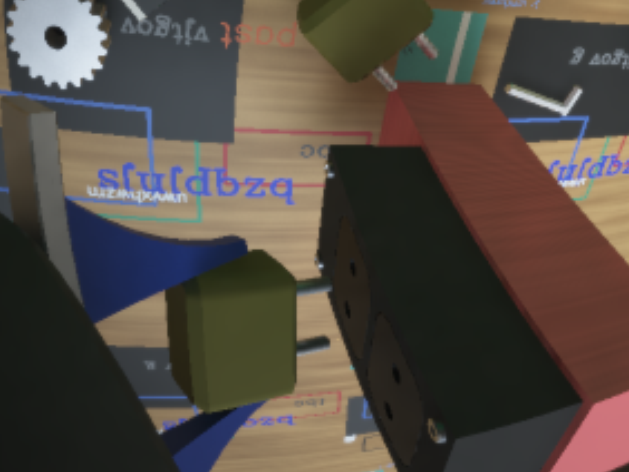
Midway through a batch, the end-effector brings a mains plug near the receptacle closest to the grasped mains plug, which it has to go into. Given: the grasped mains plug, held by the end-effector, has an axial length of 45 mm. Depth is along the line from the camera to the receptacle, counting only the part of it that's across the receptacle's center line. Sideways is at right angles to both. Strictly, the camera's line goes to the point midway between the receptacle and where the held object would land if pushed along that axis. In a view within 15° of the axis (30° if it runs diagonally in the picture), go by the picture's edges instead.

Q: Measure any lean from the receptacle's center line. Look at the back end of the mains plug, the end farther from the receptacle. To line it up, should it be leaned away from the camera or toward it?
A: Away
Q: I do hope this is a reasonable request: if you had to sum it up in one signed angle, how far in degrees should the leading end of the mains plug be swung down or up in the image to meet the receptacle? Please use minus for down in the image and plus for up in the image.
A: -6°
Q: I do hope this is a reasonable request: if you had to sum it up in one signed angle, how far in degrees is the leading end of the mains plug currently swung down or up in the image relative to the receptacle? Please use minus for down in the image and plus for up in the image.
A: +6°
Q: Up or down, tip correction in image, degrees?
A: Down 6°
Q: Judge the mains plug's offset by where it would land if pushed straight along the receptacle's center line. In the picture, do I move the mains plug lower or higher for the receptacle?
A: Move it higher in the picture.
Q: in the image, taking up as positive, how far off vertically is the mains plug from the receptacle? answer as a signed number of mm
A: -6 mm
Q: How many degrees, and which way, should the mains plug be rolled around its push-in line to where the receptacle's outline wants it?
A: 23° clockwise.
